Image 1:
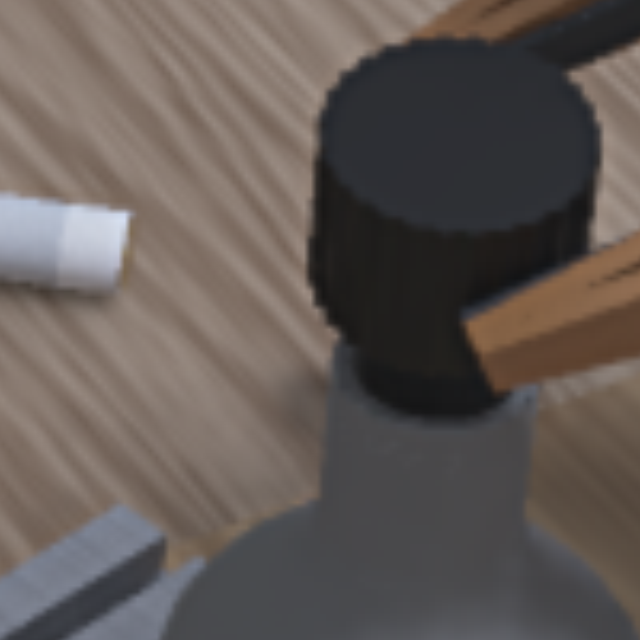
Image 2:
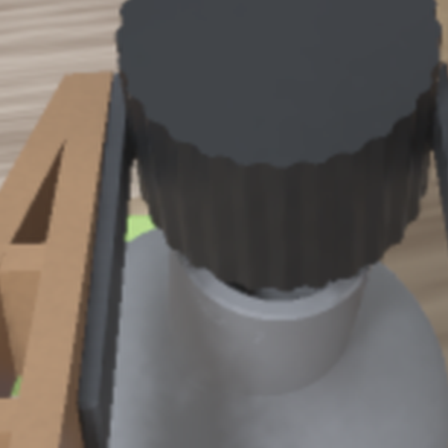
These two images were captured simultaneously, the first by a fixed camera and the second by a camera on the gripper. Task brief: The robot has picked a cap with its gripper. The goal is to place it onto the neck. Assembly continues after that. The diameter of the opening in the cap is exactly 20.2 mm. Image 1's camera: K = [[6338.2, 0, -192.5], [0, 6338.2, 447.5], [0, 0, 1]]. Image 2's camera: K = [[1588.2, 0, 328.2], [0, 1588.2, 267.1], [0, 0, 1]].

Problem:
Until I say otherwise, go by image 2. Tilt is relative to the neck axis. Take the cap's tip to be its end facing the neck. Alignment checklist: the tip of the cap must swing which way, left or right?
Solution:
left

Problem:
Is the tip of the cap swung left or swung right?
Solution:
It's swung right.

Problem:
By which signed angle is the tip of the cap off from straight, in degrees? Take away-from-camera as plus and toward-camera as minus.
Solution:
-2°
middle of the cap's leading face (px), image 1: (445, 276)
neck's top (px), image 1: (436, 363)
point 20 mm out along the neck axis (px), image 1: (453, 196)
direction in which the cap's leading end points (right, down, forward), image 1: [0.00, 0.68, 0.74]
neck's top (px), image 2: (275, 225)
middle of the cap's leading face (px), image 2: (283, 166)
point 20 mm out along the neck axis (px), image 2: (295, 107)
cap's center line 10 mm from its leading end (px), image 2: (281, 98)
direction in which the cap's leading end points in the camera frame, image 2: [0.00, 0.51, 0.86]
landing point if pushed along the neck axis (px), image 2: (273, 225)
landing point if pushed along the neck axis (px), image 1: (436, 364)
